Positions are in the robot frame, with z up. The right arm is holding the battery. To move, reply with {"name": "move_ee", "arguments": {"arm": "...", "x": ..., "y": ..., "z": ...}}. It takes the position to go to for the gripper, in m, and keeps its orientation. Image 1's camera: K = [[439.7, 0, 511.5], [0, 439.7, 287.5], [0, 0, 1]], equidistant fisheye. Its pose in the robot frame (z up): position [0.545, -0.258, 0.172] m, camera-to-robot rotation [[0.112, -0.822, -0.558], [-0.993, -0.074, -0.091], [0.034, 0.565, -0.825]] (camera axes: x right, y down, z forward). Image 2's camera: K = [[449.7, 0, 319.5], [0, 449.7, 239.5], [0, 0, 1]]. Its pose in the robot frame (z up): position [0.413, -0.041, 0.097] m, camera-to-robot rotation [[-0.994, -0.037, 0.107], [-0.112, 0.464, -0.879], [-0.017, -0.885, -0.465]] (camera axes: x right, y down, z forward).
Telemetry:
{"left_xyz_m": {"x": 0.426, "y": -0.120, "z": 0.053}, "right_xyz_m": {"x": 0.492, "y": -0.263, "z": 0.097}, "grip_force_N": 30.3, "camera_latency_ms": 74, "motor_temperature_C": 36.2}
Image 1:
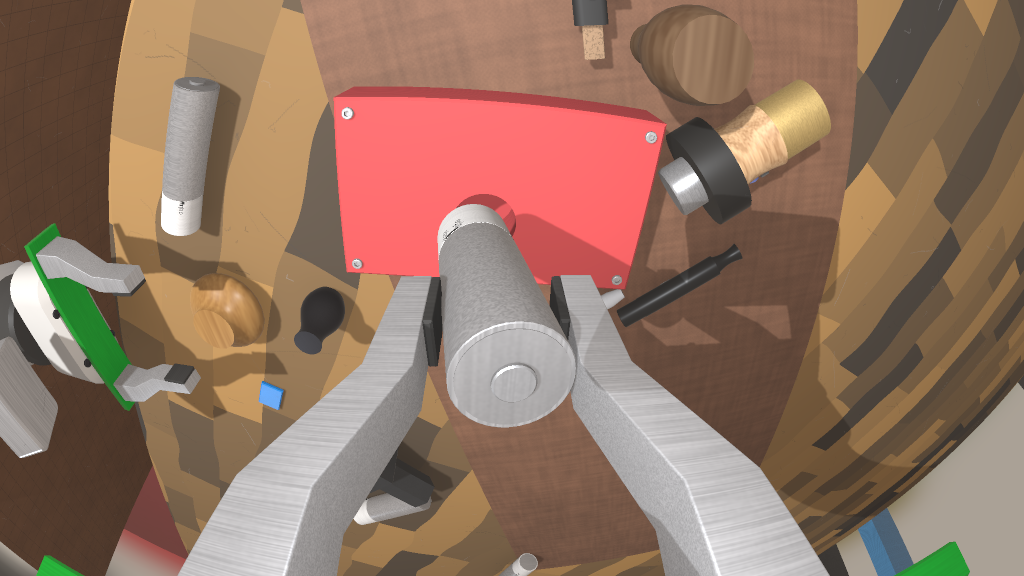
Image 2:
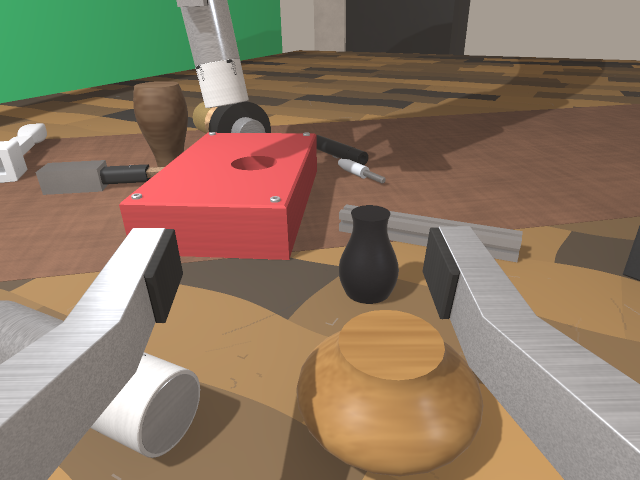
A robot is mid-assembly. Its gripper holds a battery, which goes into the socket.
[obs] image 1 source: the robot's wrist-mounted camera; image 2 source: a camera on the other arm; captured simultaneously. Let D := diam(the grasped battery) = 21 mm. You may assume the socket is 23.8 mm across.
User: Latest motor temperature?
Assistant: 36.2 C
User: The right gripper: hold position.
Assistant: {"name": "move_ee", "arguments": {"arm": "right", "x": 0.492, "y": -0.263, "z": 0.097}}
